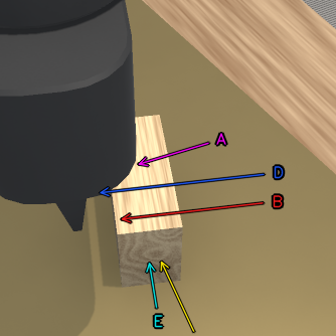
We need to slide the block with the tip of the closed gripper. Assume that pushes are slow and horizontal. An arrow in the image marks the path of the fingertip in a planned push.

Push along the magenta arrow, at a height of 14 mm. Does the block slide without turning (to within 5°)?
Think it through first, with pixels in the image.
The push goes from [208, 143] to [139, 164].
In the image, it goes mostly left.
The center of mass is at [141, 199]. Projected to the push's height, it's at [141, 209].
The push's line passes above the center of mass.
Pushing left, above the center of mass, turns it counterclockwise.
Answer: No
